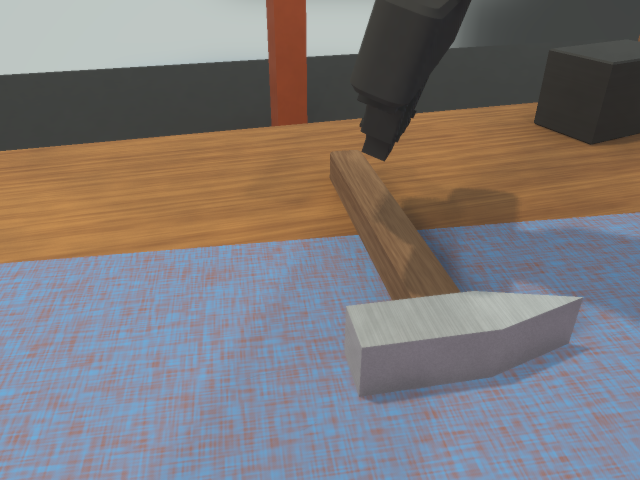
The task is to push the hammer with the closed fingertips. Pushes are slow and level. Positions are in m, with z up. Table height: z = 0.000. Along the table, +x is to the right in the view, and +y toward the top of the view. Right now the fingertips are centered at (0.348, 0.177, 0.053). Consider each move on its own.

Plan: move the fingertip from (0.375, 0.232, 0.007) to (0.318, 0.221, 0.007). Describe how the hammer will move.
It slides, and turns counterclockwise by about 20° (seen from above).

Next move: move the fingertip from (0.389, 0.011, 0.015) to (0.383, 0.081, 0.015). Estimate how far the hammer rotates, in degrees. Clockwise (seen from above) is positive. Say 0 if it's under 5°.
-37

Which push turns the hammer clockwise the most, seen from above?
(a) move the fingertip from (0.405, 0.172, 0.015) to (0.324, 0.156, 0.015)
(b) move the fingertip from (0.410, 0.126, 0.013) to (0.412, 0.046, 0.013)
(b)
